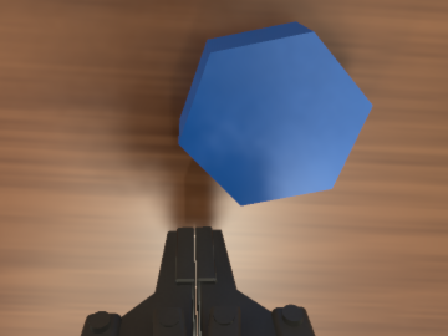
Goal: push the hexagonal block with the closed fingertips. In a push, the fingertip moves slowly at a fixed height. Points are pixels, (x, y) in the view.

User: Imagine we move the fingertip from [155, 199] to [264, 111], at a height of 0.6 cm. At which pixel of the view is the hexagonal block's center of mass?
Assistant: [268, 112]

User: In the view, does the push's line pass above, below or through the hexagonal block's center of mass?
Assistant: Through it

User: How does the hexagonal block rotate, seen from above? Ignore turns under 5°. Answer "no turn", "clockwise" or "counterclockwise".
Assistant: no turn
